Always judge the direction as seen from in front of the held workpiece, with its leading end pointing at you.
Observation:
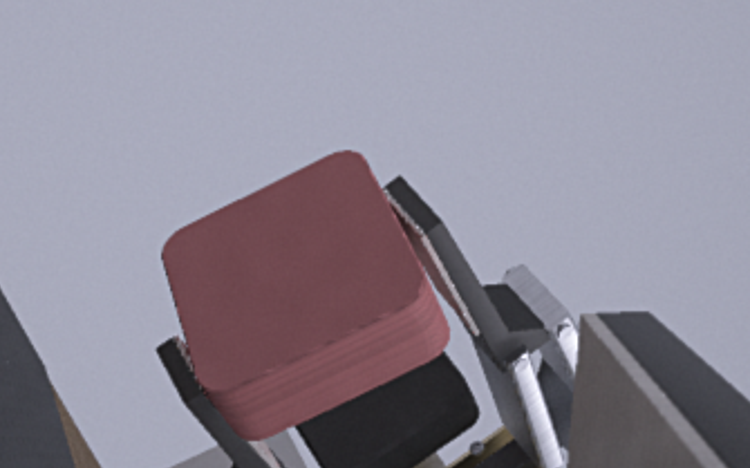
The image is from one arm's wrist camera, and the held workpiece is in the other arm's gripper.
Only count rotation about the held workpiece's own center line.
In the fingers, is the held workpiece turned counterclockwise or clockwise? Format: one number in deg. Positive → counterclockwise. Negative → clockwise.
-10
